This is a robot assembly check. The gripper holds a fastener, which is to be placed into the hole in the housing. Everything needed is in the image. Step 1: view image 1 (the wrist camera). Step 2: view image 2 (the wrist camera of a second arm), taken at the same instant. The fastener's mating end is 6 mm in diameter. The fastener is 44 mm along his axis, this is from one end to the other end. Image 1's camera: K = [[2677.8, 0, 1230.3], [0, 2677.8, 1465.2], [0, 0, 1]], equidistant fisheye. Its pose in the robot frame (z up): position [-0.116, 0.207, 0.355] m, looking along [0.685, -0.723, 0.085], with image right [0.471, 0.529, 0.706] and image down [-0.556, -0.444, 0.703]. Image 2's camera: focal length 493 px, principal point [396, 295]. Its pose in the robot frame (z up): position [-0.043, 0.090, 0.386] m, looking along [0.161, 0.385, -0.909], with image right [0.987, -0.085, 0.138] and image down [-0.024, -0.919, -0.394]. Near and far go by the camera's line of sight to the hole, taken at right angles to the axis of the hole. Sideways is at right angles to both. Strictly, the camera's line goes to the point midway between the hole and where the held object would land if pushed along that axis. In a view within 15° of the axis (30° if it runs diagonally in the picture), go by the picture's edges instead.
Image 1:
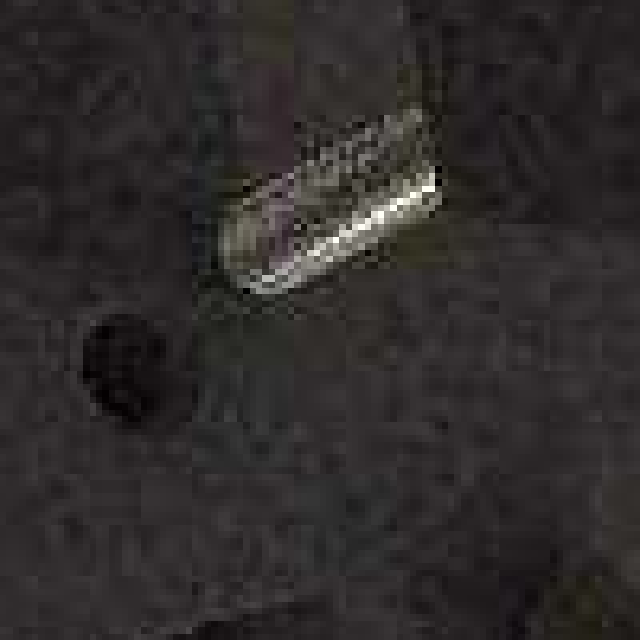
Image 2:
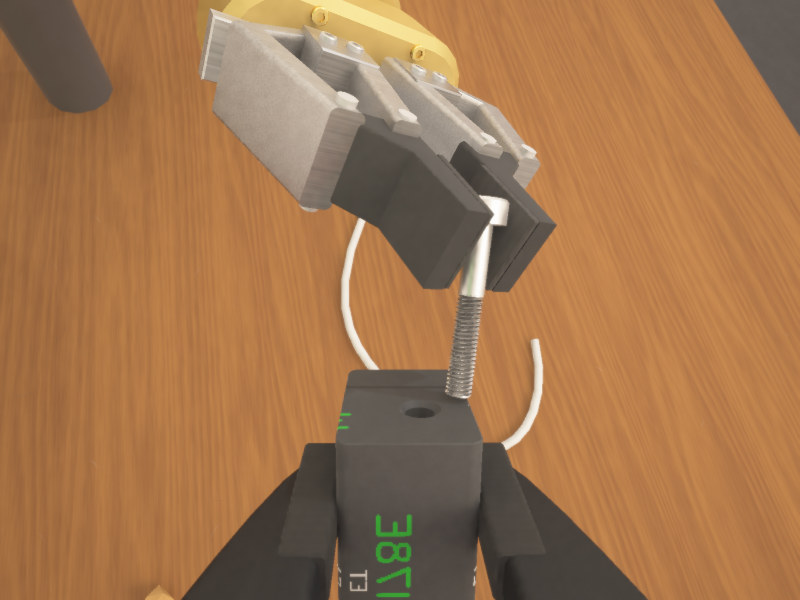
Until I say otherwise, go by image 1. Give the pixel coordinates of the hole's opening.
[142, 363]

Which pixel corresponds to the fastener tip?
[253, 252]

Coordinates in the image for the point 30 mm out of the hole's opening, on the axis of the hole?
[495, 209]

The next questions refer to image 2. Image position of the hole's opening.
[420, 408]

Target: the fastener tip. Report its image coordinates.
[458, 394]

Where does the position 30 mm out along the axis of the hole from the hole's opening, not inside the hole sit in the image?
[423, 271]

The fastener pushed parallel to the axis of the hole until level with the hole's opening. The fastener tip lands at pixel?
[457, 399]

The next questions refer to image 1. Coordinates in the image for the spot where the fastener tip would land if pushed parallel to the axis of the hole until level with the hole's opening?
[241, 257]

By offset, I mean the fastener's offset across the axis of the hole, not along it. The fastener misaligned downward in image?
No

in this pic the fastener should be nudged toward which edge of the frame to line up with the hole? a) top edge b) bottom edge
b

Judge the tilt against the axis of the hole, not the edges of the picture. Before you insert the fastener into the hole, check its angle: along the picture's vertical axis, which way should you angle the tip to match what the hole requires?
Up

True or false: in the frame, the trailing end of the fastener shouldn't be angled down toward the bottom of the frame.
False

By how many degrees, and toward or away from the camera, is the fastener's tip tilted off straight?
7 degrees, toward the camera.

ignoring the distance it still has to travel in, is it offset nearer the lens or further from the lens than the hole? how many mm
further from the lens, 10 mm

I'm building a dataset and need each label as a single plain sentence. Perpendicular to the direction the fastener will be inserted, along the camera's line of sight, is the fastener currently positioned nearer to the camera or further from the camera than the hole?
It is positioned further from the camera.

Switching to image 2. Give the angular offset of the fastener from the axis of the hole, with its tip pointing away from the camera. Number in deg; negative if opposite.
-5
